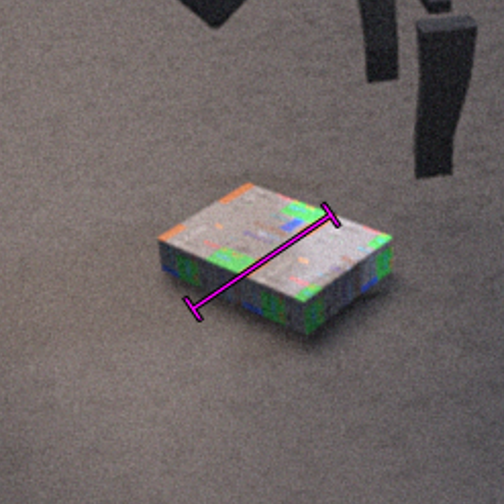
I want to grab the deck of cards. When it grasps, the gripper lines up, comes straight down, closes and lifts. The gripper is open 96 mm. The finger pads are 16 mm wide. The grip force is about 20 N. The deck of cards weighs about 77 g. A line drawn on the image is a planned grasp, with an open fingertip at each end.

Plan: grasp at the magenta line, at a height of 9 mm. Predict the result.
It's held firmly, and lifts cleanly.
